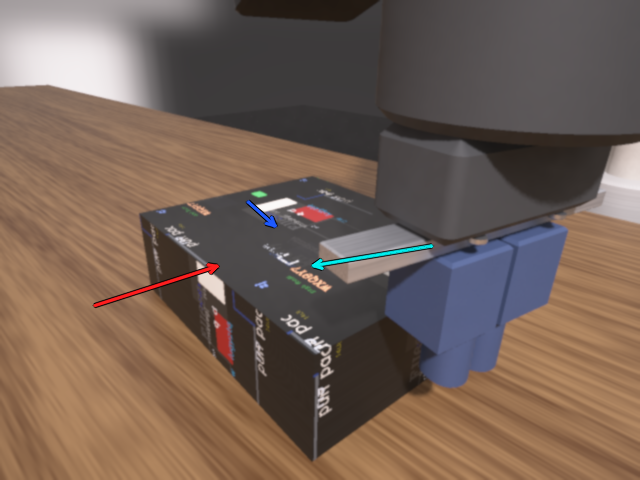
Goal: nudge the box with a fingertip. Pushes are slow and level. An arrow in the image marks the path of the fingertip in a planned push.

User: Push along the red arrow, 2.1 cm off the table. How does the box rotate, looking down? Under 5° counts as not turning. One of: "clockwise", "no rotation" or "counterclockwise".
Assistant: clockwise

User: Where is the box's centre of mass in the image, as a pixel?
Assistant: (312, 270)
